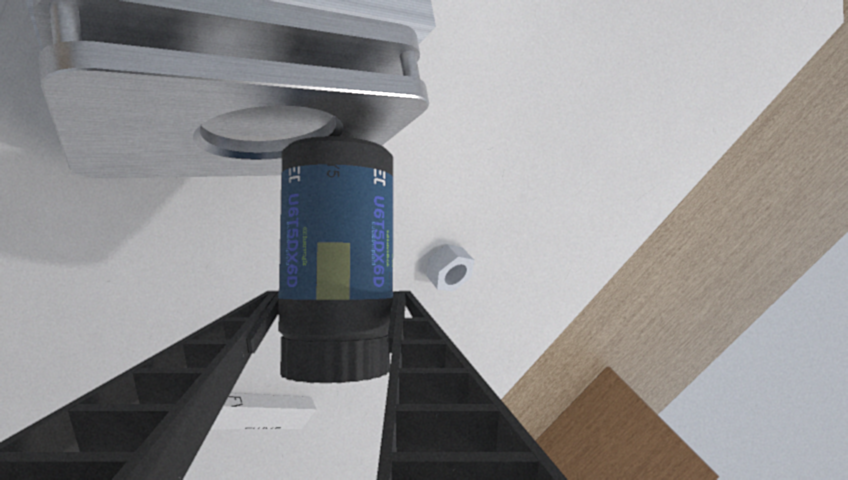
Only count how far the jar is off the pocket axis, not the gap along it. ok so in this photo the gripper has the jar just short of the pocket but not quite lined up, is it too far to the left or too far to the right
too far to the right
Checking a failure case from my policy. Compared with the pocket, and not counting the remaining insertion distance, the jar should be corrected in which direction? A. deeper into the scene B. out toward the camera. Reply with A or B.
B
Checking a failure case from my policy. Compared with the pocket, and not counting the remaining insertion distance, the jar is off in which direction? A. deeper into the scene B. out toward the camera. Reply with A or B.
A
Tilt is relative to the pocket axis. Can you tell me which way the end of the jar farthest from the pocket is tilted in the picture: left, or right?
Left
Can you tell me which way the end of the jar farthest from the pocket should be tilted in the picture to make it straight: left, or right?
Right
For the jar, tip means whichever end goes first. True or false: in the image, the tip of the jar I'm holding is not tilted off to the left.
True
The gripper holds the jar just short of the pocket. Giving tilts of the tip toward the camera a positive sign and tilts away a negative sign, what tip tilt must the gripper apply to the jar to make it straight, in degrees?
-4°
